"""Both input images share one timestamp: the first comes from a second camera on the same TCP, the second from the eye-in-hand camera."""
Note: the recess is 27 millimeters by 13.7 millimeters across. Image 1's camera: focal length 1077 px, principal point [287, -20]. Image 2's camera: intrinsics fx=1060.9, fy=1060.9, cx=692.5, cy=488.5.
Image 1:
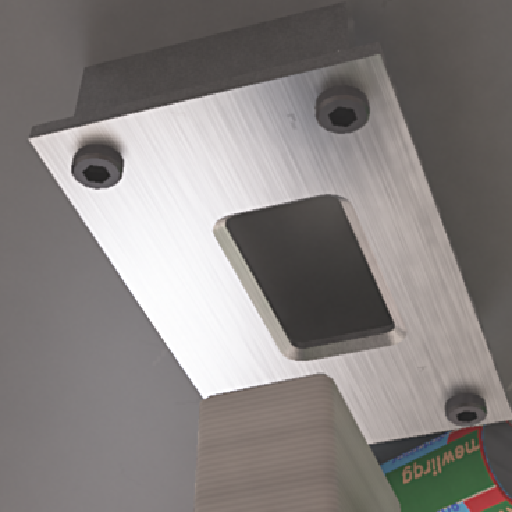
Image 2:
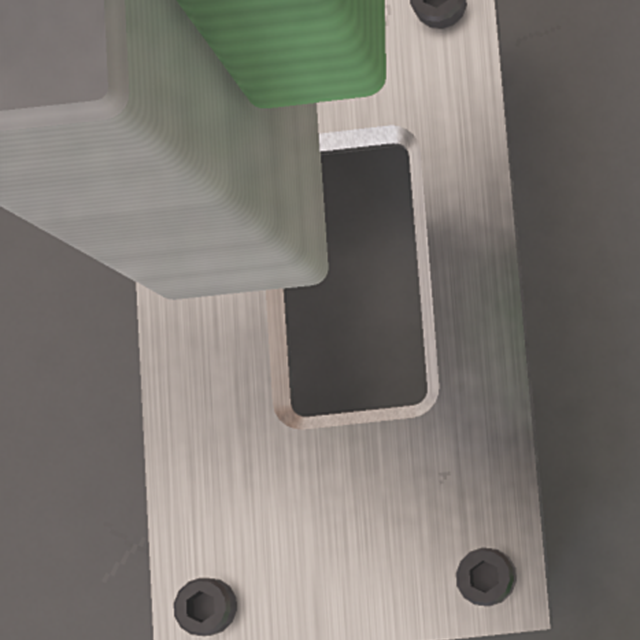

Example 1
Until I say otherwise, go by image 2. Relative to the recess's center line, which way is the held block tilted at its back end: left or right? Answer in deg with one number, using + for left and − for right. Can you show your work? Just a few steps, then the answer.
Leading end at [237, 130]
10 mm back along its center line: [172, 65]
If it were straight, that would be at [170, 65]
The difference has a component of 2.1 px right
At about 14.41 px/mm, that's 2.1 / 14.41 = 0.1 mm
Its back end leans asin(0.1 / 10) = 1° that way, so its leading end points left
Answer: -1
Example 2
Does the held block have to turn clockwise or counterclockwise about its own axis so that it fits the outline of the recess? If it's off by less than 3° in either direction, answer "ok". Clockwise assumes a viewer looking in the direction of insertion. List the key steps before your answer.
Across its leading end, its midline runs from [162, 138] to [312, 122]
Matched to the recess, that would run from [162, 138] to [312, 122]
So it's rolled about 0°
Answer: ok
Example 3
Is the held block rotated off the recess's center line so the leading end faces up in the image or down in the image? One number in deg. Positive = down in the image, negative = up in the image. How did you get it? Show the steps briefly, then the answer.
Leading end at [237, 130]
10 mm back along its center line: [172, 65]
If it were straight, that would be at [170, 65]
The difference has a component of 0.3 px up in the image
At about 13.97 px/mm, that's 0.3 / 13.97 = 0.0 mm
Its back end leans asin(0.0 / 10) = 0° that way
Answer: 0
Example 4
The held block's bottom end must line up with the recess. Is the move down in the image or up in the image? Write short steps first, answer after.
Leading end at [237, 130], recess at [347, 275]
Gap along the axis ≈ 23.0 mm
Pushed straight in, it lands at [343, 232]
Its miss has a component of 43.3 px up in the image
Scale that way ≈ 9.82 px/mm
Offset = 43.3 / 9.82 = 4.4 mm
Answer: Down
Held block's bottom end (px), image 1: [305, 451]
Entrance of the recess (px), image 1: [314, 284]
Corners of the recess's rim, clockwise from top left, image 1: [220, 225], [337, 199], [398, 337], [294, 357]
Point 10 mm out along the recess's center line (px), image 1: [316, 359]
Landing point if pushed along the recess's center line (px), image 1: [302, 261]
